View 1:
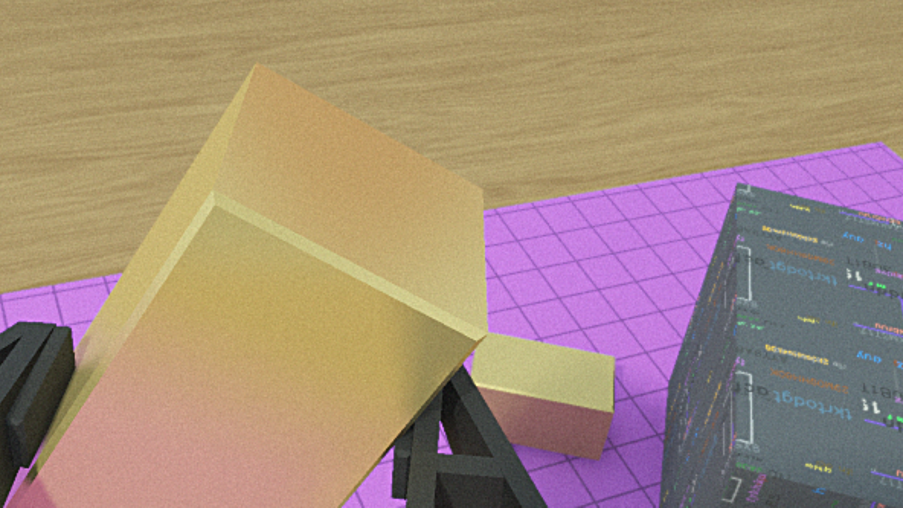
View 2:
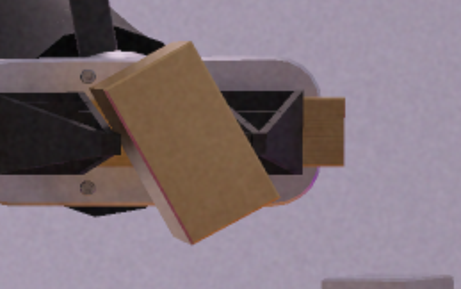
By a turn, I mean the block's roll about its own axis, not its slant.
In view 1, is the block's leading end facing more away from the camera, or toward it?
Away
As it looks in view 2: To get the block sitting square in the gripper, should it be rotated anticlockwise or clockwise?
Clockwise
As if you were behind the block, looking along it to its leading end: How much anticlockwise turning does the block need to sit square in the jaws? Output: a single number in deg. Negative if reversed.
29
